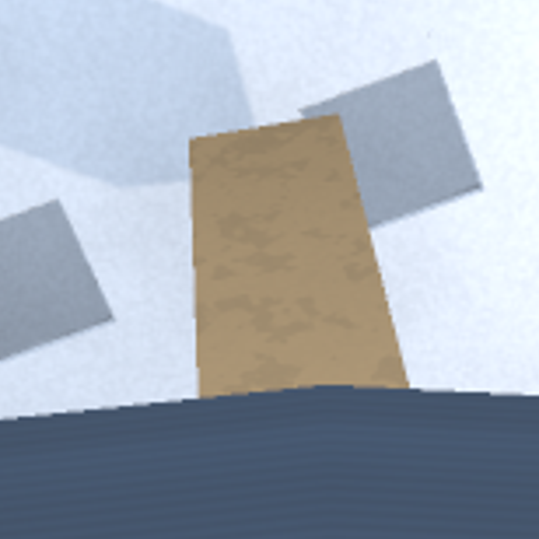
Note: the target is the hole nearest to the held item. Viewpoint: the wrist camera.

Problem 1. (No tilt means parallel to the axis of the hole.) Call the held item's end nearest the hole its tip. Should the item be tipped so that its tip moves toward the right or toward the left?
Its tip should move toward the right.

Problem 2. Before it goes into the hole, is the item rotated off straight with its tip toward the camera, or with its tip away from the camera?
It's rotated with its tip toward the camera.

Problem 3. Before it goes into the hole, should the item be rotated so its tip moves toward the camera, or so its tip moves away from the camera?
It should be rotated so its tip moves away from the camera.

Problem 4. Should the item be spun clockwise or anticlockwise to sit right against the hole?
anticlockwise

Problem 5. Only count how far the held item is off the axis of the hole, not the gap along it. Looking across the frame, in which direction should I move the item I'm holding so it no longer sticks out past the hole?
To the right.
